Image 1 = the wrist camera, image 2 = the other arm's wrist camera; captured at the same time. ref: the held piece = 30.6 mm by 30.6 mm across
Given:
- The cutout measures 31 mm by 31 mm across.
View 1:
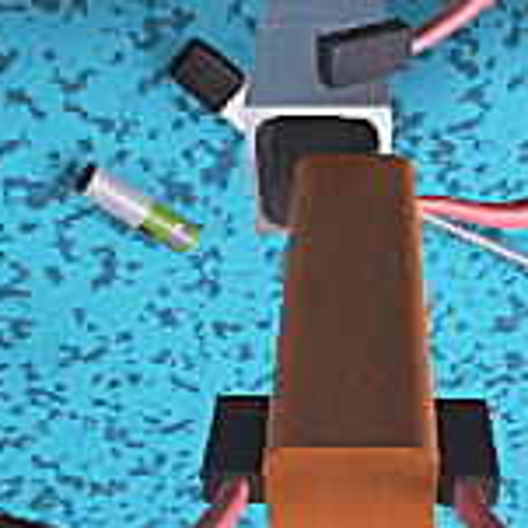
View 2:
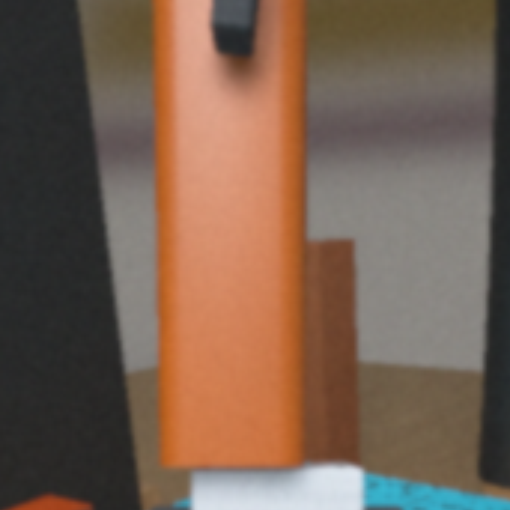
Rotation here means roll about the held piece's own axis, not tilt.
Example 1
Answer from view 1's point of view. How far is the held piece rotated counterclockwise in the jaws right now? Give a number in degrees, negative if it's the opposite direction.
0

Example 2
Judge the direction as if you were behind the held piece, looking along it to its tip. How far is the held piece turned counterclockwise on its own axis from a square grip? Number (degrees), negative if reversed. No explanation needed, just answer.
0
